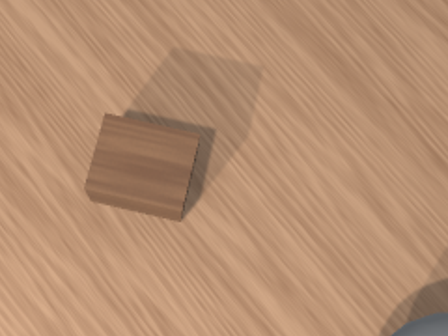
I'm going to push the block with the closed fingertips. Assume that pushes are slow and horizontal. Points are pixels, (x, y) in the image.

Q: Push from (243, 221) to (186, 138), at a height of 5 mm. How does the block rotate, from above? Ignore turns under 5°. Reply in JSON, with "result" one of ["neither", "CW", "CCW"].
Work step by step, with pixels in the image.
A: In the image, it goes mostly up.
The center of mass is at (143, 168).
The push's line passes right of the center of mass.
Pushing up, right of the center of mass, turns it counterclockwise.
Answer: {"result": "CCW"}
